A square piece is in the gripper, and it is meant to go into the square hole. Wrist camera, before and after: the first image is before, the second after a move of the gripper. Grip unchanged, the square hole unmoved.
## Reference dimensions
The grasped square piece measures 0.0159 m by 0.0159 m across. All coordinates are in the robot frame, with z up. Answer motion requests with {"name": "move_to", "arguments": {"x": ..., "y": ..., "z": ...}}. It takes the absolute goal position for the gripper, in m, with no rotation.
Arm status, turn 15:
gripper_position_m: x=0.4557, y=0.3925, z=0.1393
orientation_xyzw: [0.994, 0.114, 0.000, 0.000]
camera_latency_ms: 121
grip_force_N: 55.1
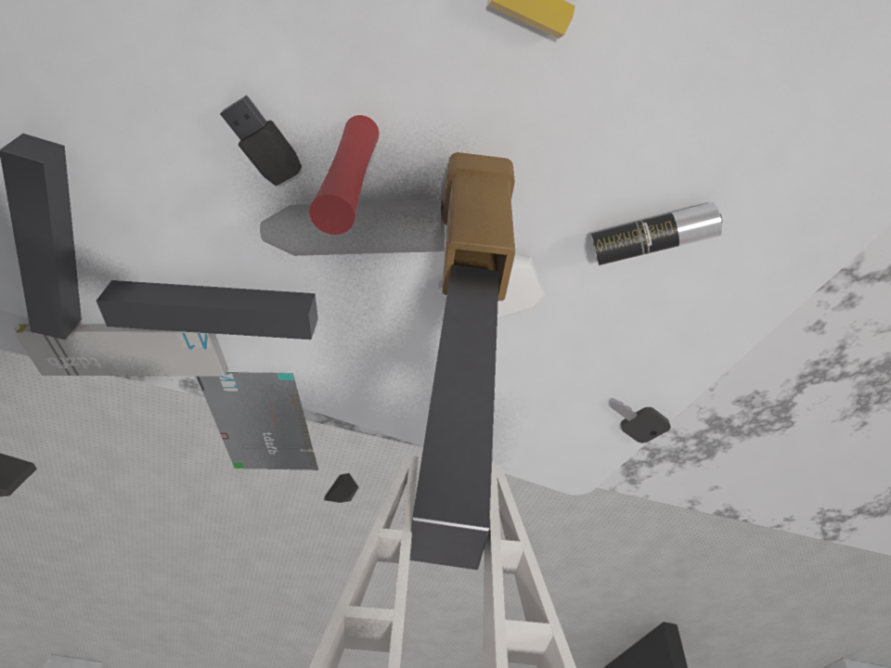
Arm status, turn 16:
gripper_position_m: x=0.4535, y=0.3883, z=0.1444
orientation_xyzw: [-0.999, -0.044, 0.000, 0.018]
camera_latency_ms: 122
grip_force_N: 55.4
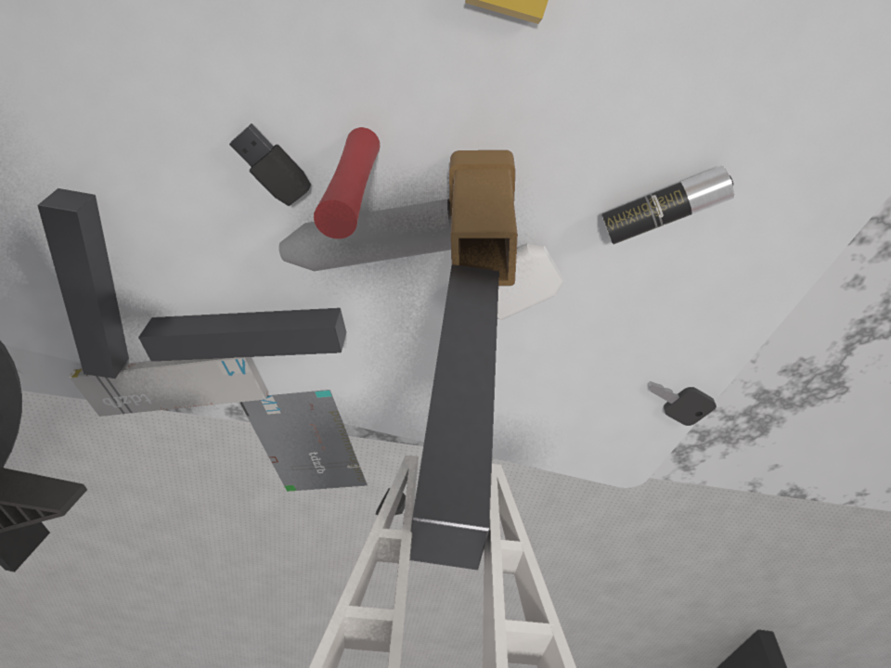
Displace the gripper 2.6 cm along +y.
{"name": "move_to", "arguments": {"x": 0.4535, "y": 0.4143, "z": 0.1444}}
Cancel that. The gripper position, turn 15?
x=0.4557, y=0.3925, z=0.1393
